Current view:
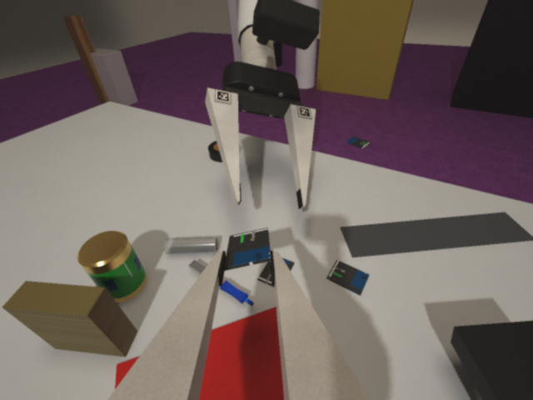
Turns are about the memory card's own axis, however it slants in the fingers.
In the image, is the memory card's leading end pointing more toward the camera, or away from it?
Away
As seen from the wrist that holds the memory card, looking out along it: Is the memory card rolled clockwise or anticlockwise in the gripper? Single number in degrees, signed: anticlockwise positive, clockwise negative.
14
